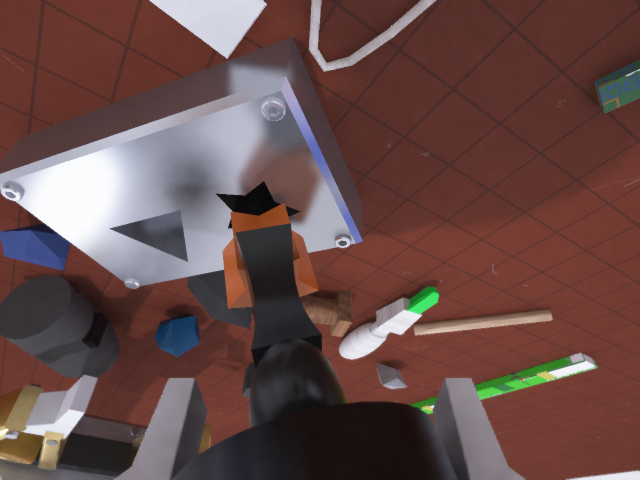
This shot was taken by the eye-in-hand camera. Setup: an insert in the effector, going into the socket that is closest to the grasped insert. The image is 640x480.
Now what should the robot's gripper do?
Swing the insert's tail end 14° to the left and 10° further from the camera, pivoting on its leading end. Turn it 21° anticlockwise, as seen from its tail end. Move the insert 2.5 mm to the left and 3.5 mm nearer to the camera. Then slide it straight in.

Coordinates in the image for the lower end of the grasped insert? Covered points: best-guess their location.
(261, 232)

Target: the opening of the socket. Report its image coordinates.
(257, 211)

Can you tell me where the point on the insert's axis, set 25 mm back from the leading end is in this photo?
(274, 295)

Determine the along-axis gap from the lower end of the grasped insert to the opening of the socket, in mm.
5.2 mm

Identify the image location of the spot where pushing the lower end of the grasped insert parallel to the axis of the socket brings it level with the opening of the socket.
(263, 220)
